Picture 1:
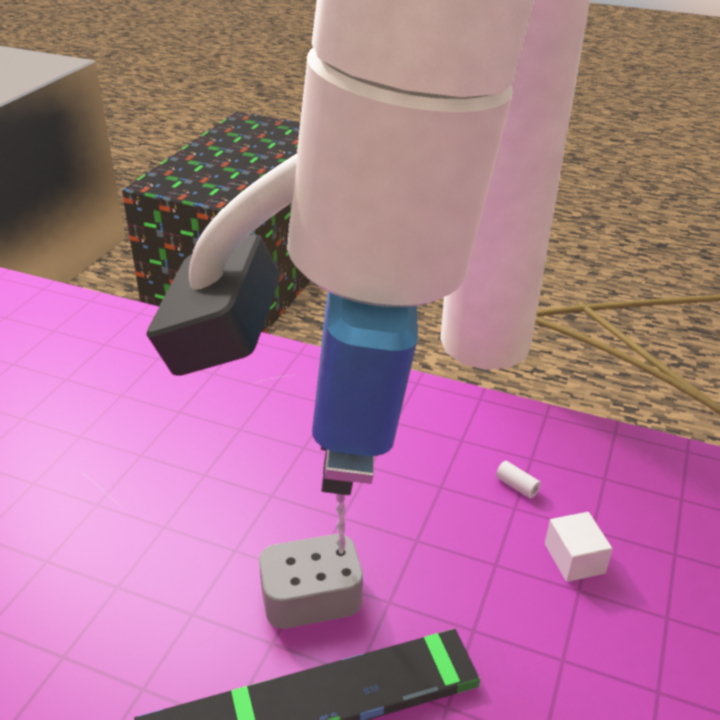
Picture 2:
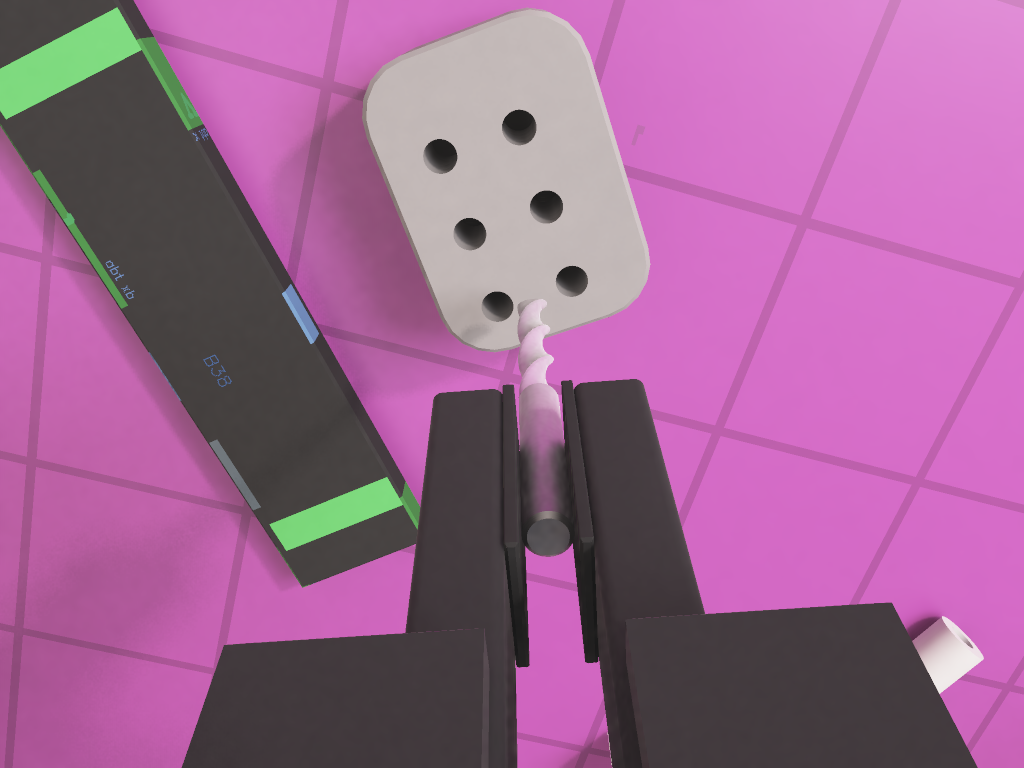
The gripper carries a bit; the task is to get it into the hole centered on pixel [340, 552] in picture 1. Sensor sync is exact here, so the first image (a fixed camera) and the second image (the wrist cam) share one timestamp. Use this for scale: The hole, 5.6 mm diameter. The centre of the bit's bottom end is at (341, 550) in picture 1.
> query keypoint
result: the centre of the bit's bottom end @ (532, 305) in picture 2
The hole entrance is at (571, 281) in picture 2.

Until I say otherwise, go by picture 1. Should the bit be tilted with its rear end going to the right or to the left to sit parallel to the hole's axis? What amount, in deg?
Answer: right, 1 degree
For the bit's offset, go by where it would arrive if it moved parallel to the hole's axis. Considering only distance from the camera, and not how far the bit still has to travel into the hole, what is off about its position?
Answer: It is too close to the camera
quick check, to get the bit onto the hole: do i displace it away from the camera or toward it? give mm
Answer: away from the camera, 7.1 mm
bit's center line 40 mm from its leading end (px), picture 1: (340, 496)
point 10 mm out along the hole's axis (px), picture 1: (340, 539)
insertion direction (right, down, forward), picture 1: [-0.02, 0.80, 0.60]
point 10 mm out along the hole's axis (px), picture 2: (575, 299)
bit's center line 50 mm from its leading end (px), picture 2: (541, 443)
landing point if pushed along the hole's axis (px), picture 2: (530, 287)
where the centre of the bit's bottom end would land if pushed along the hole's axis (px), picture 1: (341, 562)
